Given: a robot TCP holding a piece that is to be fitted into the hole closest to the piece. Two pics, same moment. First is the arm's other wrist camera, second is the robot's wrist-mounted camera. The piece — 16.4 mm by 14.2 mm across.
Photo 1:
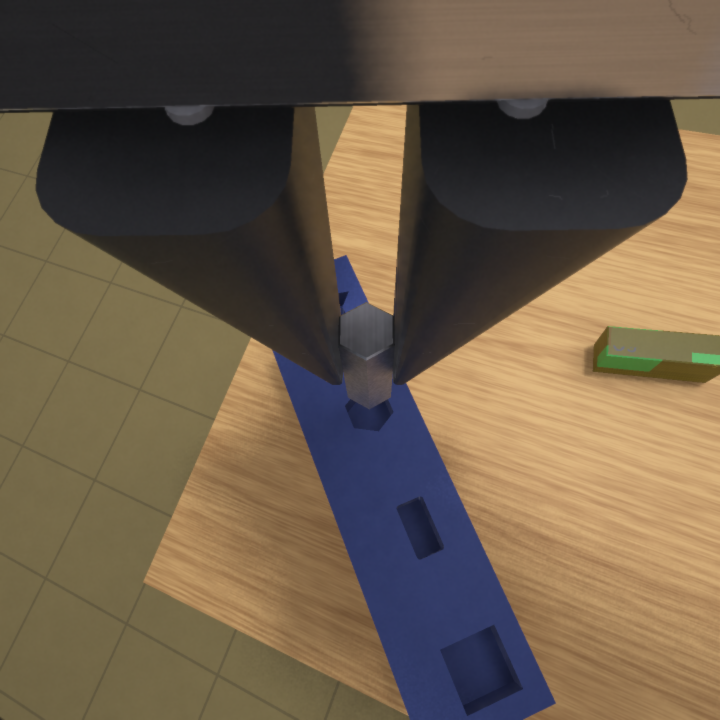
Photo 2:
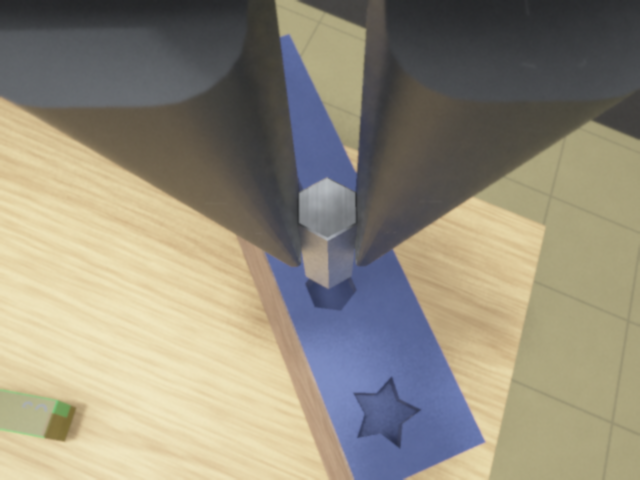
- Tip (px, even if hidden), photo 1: [369, 386]
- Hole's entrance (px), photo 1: [369, 408]
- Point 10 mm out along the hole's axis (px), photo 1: [368, 401]
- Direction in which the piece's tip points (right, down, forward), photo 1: [0.03, 0.36, 0.93]
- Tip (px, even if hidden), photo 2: [328, 264]
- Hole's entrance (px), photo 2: [330, 286]
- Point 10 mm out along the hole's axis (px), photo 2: [330, 279]
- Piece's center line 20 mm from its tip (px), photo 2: [328, 242]
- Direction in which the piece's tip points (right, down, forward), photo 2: [0.02, 0.34, 0.94]
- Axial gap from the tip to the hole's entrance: 28 mm
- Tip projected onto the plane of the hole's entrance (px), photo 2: [329, 286]
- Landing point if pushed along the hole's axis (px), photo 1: [370, 409]
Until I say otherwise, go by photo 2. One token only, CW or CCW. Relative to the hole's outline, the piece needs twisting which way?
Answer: CCW
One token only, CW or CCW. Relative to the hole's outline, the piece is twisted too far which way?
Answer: CW
